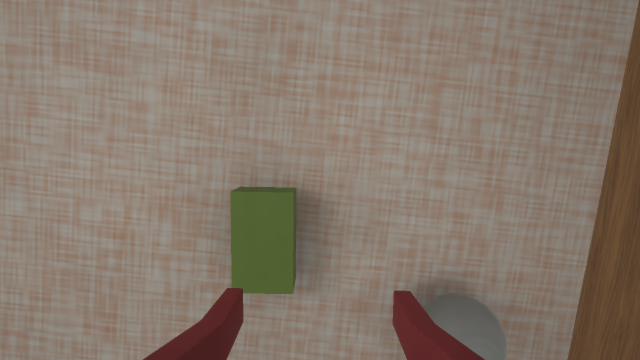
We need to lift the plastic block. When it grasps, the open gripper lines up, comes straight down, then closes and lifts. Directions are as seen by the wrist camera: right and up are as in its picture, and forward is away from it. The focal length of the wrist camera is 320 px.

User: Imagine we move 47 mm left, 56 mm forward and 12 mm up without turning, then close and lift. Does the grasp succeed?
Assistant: Yes
